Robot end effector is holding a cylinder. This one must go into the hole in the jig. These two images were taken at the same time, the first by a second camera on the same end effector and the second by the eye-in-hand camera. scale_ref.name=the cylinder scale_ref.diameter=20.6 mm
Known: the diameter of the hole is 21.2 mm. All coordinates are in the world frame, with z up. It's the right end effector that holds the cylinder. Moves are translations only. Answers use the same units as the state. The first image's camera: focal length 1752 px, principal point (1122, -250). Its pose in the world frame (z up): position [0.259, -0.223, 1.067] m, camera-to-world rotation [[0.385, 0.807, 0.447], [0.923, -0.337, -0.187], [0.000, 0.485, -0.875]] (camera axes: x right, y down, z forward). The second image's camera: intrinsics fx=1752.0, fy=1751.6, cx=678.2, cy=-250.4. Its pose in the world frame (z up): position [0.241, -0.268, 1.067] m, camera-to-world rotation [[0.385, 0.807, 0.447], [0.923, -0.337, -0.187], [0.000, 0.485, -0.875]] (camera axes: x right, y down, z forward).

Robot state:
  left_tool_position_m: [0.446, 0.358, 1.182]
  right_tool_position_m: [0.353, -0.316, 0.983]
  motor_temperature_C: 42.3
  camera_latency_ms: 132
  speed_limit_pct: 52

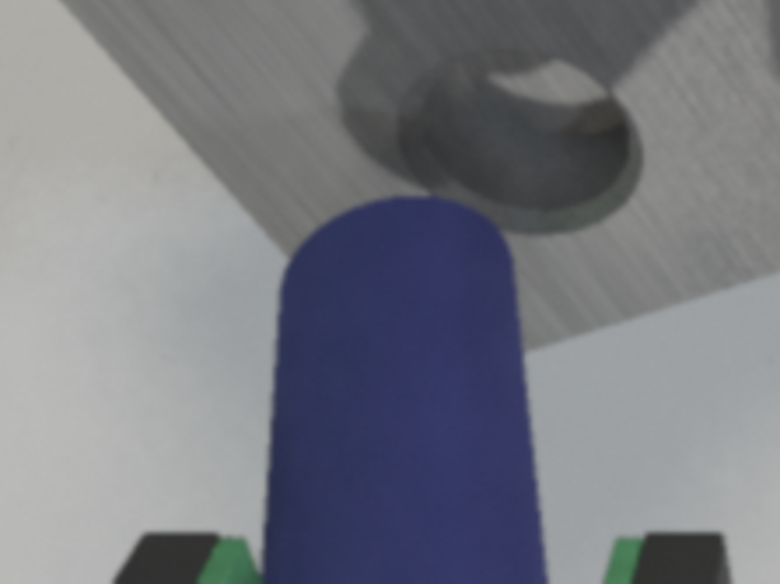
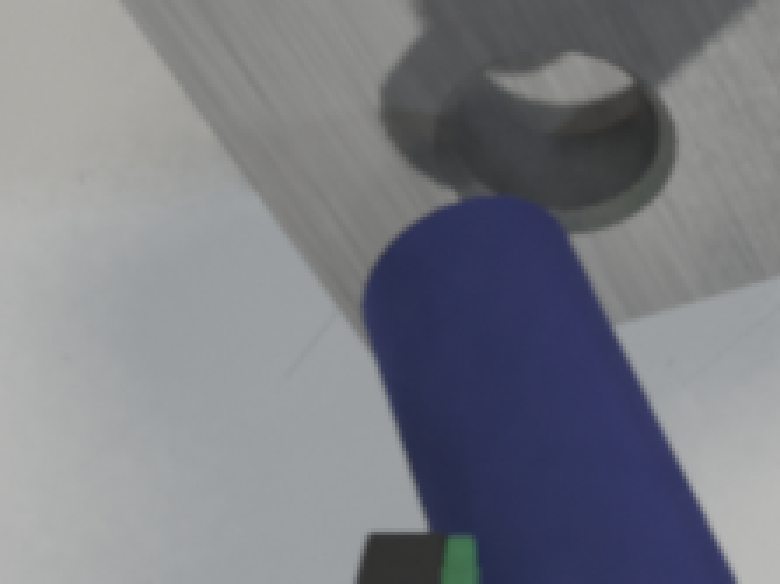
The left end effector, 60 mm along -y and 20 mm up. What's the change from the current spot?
[0.000, -0.060, 0.020]
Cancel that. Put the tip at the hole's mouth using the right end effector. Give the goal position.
[0.353, -0.307, 0.969]
